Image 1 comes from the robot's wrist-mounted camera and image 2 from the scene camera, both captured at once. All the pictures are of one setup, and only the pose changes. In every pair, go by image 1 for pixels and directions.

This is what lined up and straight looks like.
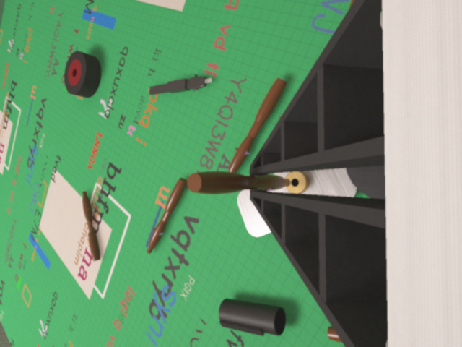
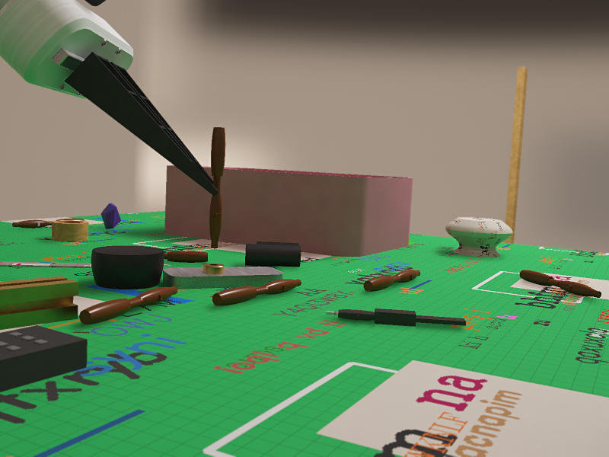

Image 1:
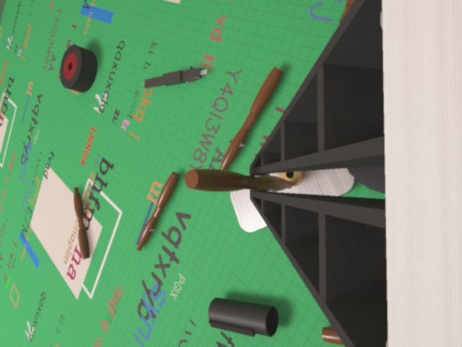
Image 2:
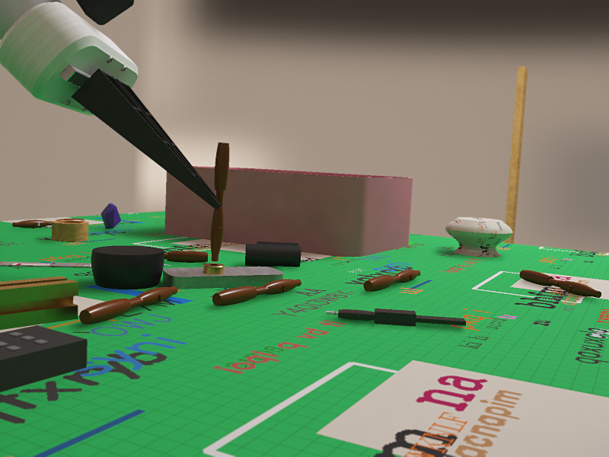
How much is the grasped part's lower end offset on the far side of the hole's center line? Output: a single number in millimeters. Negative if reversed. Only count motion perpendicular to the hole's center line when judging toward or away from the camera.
-1.1

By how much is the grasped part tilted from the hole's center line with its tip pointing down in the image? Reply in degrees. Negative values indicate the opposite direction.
0
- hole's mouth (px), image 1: [289, 174]
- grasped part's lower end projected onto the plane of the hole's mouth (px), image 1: [290, 184]

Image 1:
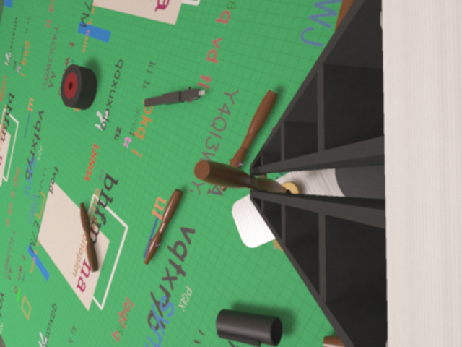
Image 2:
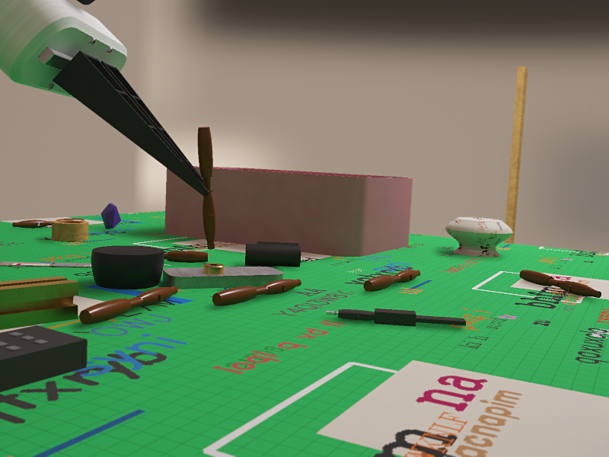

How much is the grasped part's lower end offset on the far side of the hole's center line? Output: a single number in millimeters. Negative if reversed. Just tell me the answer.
-2.2

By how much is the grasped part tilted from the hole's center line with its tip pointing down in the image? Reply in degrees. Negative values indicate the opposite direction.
+6
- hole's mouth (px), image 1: [287, 193]
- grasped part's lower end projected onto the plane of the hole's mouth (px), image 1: [290, 189]

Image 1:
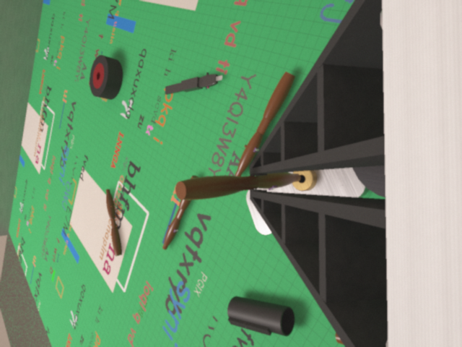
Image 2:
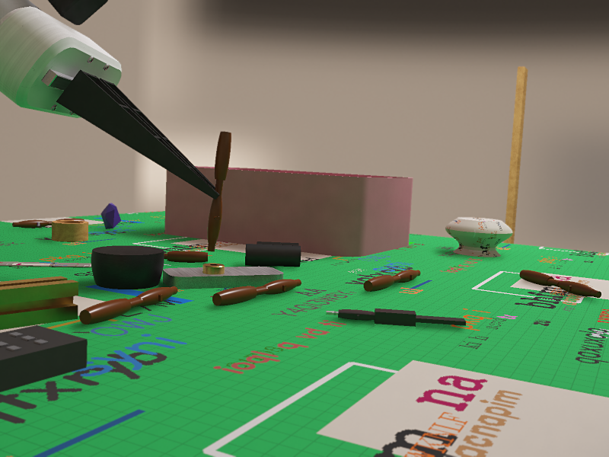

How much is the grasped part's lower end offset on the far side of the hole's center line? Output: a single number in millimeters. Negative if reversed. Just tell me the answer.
-2.2

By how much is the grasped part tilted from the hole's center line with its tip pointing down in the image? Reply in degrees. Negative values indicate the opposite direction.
-4
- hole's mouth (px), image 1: [301, 179]
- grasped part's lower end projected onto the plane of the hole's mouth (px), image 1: [304, 177]
